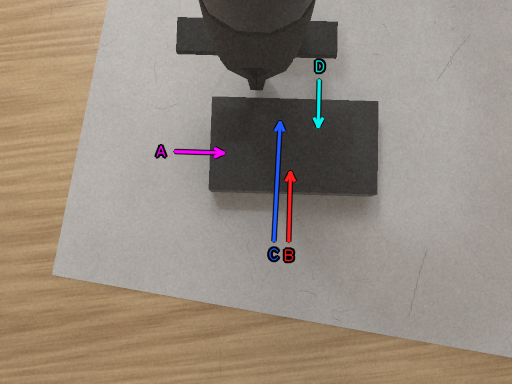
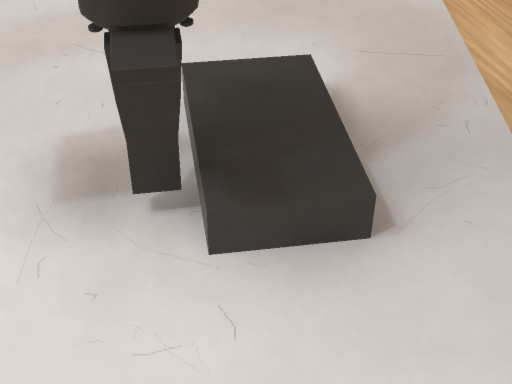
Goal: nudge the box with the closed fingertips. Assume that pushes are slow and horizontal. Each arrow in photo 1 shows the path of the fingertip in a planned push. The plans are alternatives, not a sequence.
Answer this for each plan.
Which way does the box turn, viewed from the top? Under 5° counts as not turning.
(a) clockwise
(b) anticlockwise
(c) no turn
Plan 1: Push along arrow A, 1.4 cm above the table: c
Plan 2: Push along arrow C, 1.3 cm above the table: a
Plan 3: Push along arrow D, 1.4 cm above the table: a
